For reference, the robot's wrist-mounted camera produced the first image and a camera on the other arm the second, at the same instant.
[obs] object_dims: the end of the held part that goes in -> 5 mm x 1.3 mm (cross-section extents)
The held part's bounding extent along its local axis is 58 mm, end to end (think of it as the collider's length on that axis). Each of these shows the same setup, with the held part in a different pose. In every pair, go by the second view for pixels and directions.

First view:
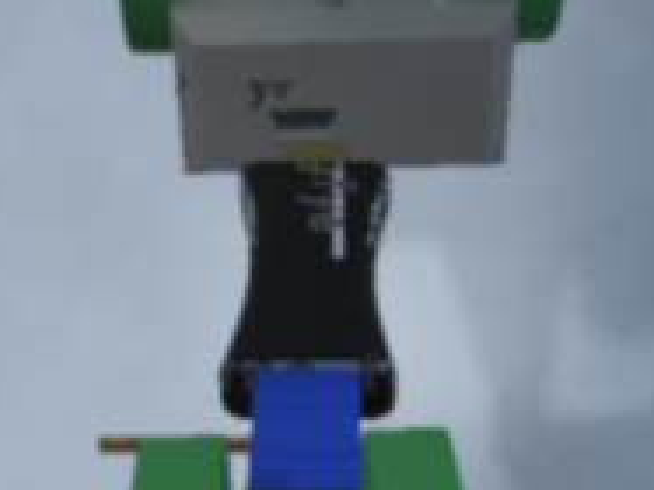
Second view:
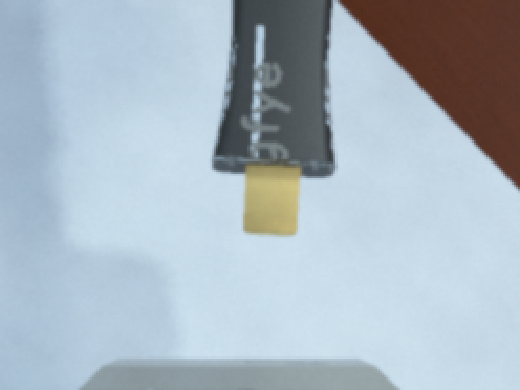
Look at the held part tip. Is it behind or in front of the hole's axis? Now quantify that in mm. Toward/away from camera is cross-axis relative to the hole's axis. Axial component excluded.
in front, 2.6 mm
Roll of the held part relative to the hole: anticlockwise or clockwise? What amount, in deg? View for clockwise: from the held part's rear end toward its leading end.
0°
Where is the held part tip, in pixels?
(269, 234)
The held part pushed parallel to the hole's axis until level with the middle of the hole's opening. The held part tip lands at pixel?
(268, 362)

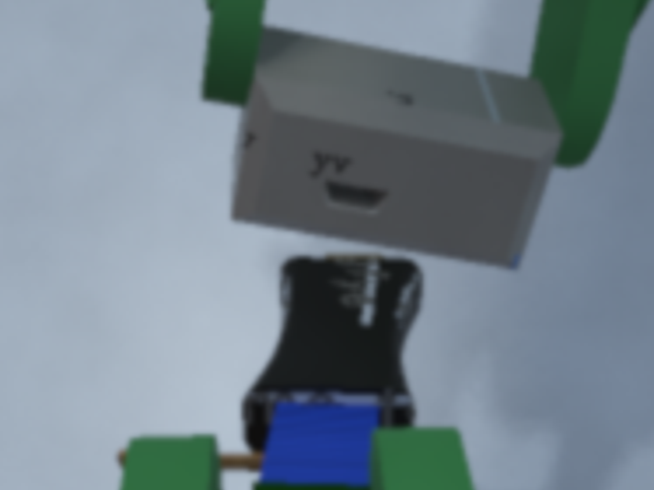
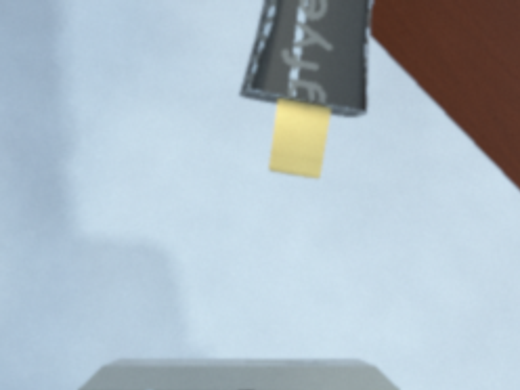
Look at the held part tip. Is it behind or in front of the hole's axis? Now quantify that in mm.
in front, 1.9 mm
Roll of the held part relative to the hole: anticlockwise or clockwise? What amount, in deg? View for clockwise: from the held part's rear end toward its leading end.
anticlockwise, 13°
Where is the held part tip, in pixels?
(292, 175)
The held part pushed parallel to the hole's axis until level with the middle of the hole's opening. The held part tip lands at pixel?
(289, 362)
